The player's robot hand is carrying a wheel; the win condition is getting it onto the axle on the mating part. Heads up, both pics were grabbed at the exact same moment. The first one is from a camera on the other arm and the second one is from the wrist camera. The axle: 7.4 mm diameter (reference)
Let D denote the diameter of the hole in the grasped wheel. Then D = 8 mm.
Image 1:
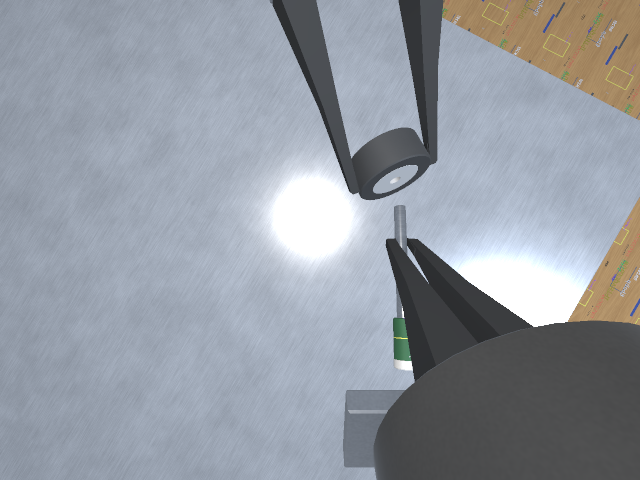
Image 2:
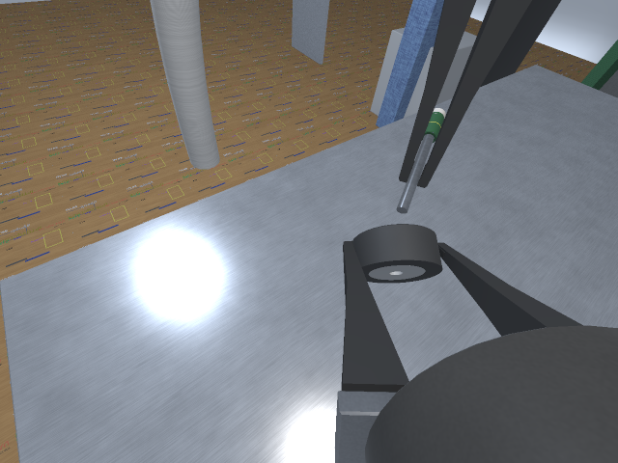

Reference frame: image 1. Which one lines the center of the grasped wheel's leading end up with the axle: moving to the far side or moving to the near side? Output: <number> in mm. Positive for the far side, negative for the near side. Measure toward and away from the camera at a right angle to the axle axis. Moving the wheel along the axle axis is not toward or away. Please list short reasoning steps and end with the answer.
Image 1: leading end at (395, 180), axle at (399, 207)
Image 2: leading end at (392, 240), axle at (401, 210)
Let g be the gap along the axis, d the offset away from image 1's camera, and s the offset to the right in image 1
s ≈ -2.4 mm
In image 1 it looks 18.6 mm out along the axis: 0.93 g - 0.37 d = 18.6
In image 2 it looks 20.3 mm out along the axis: 0.83 g + 0.52 d - 0.18 s = 20.3
Solving: g = 21.5 mm, d = 3.8 mm
=> -3.8
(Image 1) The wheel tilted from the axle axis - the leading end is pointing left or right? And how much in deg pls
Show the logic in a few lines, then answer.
Leading end at (395, 180)
20 mm back along its center line: (382, 156)
If it were straight, that would be at (394, 154)
The difference has a component of 11.7 px left
At about 1.46 px/mm, that's 11.7 / 1.46 = 8.0 mm
Its rear end leans asin(8.0 / 20) = 24° that way, so its leading end points right
=> right, 24°
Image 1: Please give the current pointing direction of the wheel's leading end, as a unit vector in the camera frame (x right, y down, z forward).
[0.36, 0.89, -0.28]
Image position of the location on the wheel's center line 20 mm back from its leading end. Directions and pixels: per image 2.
(395, 270)
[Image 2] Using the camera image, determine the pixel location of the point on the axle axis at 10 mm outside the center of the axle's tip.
(397, 222)
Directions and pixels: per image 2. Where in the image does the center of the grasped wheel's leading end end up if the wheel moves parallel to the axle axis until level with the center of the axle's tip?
(402, 214)
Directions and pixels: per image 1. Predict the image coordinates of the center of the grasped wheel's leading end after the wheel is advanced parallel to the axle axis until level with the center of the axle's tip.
(396, 209)
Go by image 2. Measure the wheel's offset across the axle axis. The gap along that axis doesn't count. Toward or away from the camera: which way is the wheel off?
Away from the camera
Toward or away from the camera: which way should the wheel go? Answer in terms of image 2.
Toward the camera
